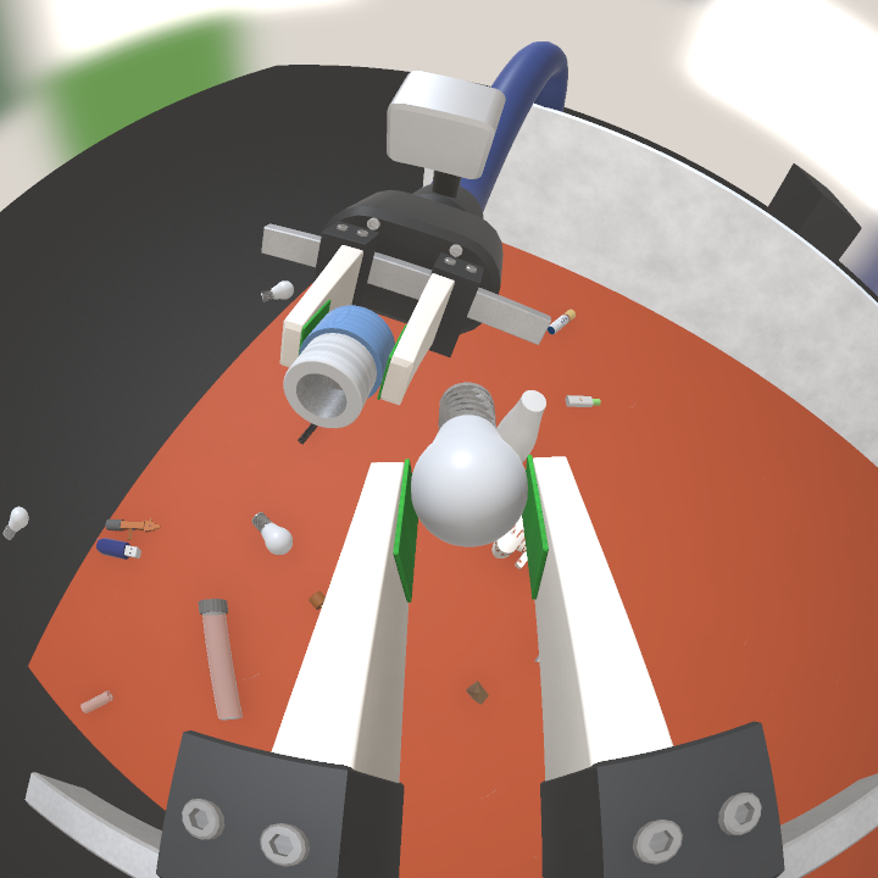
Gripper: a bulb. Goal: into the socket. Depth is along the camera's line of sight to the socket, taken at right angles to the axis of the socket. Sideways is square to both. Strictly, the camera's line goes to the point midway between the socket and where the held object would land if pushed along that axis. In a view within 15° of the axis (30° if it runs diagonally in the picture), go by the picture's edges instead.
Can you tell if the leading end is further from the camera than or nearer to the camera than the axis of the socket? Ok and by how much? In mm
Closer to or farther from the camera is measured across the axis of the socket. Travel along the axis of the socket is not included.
15.5 mm nearer
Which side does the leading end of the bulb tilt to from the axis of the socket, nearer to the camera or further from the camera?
Further
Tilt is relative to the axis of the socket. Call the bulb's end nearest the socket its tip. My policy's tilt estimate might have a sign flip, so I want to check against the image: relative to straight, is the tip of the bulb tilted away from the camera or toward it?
The tip is tilted away from the camera.
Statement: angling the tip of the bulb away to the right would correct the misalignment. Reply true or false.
true
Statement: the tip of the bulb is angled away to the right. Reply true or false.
false
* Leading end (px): (466, 403)
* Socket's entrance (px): (320, 396)
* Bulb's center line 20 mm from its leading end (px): (468, 468)
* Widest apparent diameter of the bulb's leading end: 53 px
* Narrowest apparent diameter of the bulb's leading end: 43 px
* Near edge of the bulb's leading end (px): (478, 383)
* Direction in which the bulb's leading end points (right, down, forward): [0.03, -0.65, 0.76]
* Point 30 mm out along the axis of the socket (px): (266, 489)
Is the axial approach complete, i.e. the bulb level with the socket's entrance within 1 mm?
Yes
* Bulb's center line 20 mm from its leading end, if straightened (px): (454, 469)
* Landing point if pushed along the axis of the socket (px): (467, 401)
